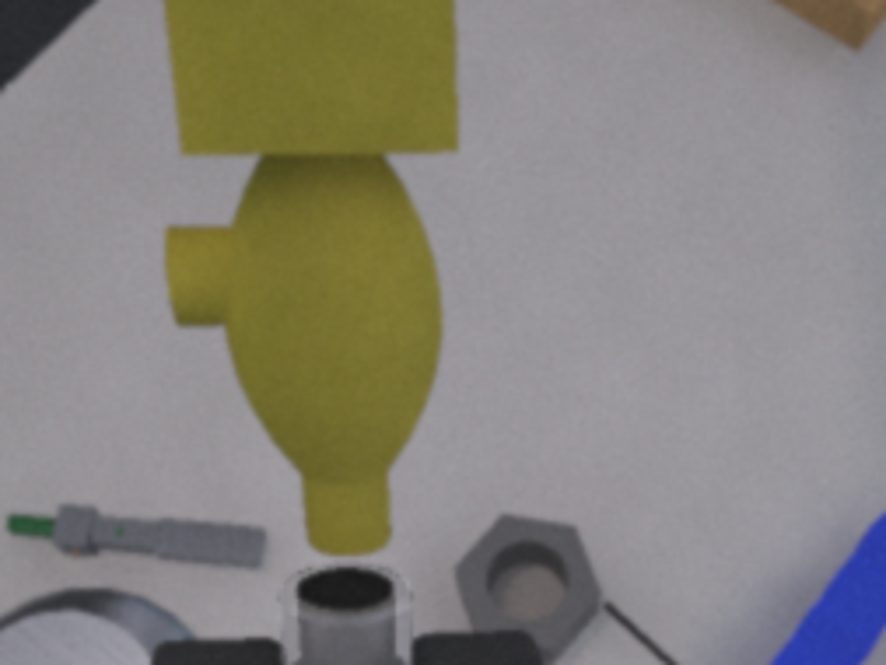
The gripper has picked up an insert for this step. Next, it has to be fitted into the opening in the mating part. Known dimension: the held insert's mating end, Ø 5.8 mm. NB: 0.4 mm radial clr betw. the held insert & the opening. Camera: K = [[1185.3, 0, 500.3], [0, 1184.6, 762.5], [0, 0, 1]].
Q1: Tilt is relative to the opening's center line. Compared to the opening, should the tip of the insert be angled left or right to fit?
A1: Left.
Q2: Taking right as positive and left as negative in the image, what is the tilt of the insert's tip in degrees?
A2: 2°
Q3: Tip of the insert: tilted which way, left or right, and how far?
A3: 2° to the right
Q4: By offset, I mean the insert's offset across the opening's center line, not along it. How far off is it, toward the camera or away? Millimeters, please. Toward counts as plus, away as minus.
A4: -2.8 mm
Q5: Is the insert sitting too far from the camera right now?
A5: Yes
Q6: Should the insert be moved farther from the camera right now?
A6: No
